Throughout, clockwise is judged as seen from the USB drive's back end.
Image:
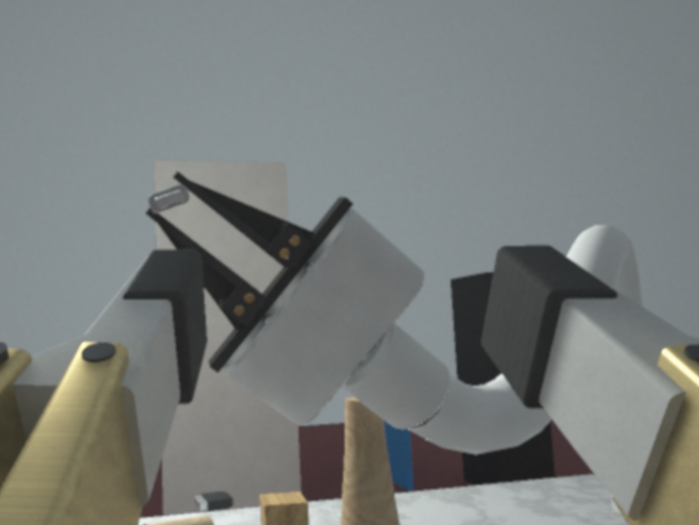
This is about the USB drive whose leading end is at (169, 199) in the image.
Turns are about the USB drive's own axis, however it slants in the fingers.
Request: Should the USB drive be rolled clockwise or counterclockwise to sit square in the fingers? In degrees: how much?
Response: Clockwise, 31.9°
